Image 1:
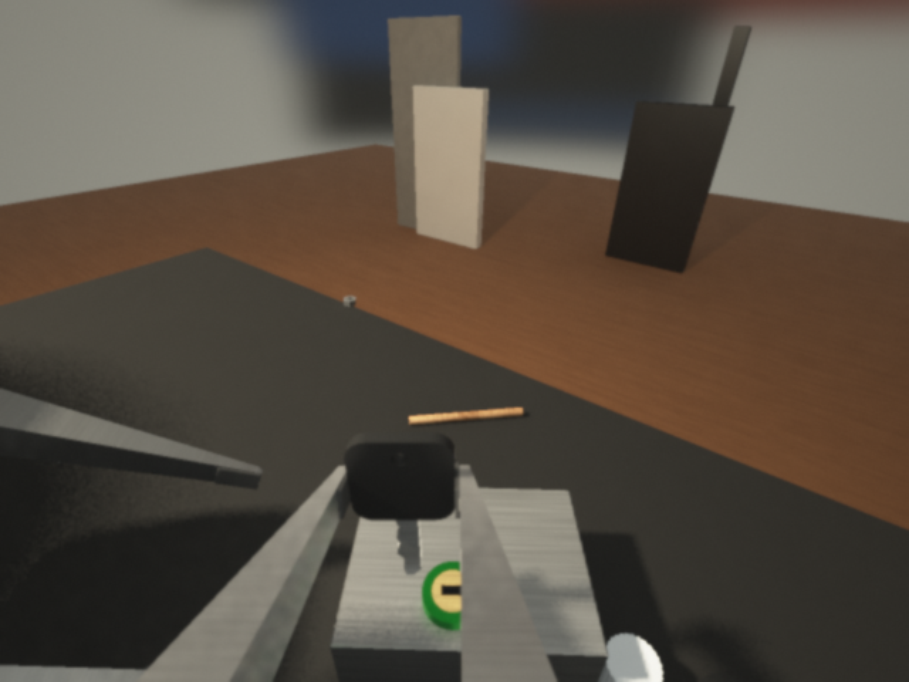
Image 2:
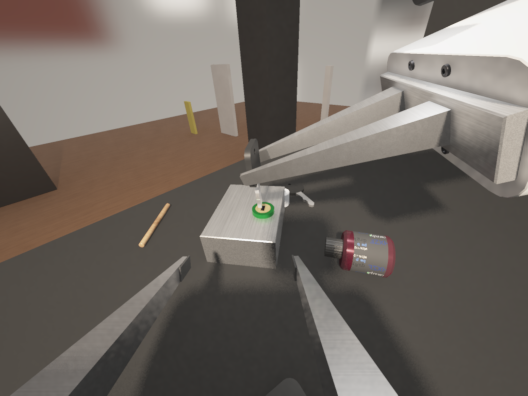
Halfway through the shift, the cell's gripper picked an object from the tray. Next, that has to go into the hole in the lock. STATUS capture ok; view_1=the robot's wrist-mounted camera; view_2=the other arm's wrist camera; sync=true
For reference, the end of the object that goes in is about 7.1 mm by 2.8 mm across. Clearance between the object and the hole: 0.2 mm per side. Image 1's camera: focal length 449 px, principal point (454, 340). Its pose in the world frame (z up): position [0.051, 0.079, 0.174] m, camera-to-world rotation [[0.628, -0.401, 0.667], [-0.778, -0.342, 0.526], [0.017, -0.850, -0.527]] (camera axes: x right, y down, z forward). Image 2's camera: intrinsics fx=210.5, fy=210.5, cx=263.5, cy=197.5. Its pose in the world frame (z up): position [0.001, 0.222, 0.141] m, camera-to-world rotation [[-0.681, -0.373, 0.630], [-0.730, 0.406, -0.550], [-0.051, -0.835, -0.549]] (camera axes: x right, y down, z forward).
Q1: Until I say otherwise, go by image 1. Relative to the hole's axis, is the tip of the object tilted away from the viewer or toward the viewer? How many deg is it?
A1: toward, 3.2°
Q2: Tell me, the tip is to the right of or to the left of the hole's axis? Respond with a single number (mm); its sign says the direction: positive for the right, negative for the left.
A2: -12.8
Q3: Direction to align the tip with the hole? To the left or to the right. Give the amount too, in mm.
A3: right, 12.8 mm
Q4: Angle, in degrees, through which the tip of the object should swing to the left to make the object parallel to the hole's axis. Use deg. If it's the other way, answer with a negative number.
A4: 1.3
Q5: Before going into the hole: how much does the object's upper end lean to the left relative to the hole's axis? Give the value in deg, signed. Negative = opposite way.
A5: 1.3
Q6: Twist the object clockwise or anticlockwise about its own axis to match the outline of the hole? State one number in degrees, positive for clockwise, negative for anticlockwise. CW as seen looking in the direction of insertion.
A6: 1.2
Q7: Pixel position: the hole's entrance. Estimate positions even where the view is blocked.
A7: (452, 590)
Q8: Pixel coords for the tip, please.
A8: (410, 570)
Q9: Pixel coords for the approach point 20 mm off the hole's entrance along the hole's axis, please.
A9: (453, 551)
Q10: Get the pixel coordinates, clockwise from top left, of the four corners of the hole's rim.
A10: (441, 584), (464, 585), (464, 595), (440, 595)
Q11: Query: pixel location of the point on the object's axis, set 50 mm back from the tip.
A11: (399, 442)
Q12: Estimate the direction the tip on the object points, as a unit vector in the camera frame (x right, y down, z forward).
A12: [0.01, 0.88, 0.48]
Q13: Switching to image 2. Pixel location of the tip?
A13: (260, 207)
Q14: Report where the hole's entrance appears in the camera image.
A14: (263, 208)
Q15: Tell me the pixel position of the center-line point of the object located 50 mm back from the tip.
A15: (251, 146)
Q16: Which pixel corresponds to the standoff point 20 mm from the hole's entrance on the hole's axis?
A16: (261, 188)
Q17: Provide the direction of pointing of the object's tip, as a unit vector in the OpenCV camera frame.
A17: [0.11, 0.82, 0.56]
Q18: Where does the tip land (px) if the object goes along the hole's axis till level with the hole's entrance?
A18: (260, 217)
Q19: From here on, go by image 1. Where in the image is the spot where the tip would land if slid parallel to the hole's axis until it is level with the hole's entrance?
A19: (411, 590)
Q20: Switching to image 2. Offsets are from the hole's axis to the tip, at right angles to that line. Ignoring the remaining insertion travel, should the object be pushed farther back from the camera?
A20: Yes.
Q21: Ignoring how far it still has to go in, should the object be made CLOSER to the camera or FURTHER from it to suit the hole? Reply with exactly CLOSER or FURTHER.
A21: FURTHER
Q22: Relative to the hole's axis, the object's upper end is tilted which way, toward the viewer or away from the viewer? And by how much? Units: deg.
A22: toward, 0.9°
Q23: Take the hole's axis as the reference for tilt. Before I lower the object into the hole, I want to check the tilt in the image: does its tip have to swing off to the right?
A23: No
